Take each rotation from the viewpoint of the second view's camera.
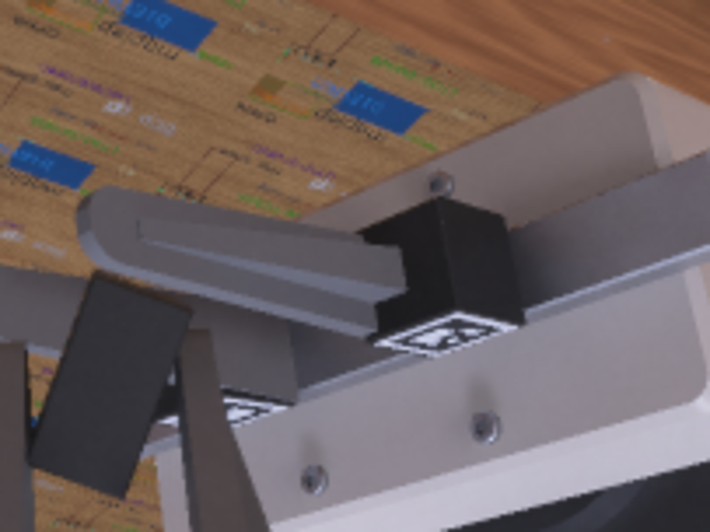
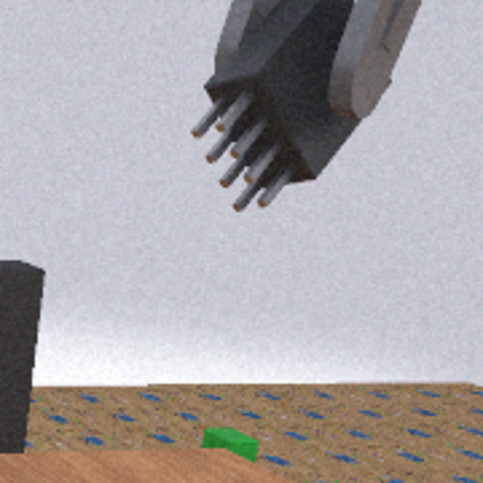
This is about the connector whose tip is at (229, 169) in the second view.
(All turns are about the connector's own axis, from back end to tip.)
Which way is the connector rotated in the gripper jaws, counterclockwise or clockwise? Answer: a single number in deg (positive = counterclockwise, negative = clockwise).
24
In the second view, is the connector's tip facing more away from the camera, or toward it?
Toward
